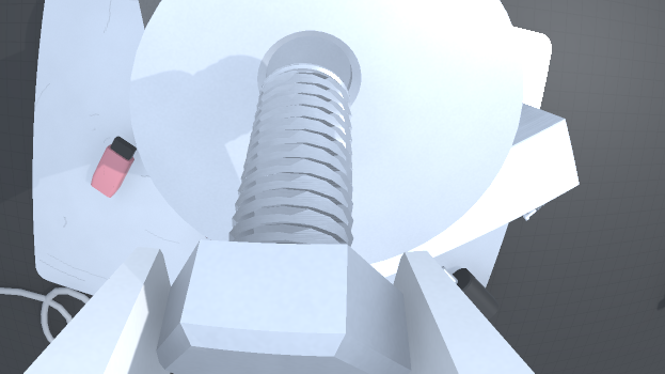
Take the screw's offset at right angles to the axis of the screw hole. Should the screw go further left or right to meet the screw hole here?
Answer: right

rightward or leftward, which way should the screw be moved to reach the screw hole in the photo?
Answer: rightward

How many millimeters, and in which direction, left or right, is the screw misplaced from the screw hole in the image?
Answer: 1.5 mm, left

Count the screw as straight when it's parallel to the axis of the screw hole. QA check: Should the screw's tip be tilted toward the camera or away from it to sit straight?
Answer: The tip should be tilted 14° away from the camera.

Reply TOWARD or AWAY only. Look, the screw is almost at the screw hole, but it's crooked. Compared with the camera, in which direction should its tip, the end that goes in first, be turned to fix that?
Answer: AWAY

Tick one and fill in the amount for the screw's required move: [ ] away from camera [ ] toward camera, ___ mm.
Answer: Away from camera, 2.2 mm

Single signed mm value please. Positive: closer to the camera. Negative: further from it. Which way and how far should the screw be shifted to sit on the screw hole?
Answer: -2.2

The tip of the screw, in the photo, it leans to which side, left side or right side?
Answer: right

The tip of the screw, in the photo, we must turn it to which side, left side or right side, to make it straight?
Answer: left
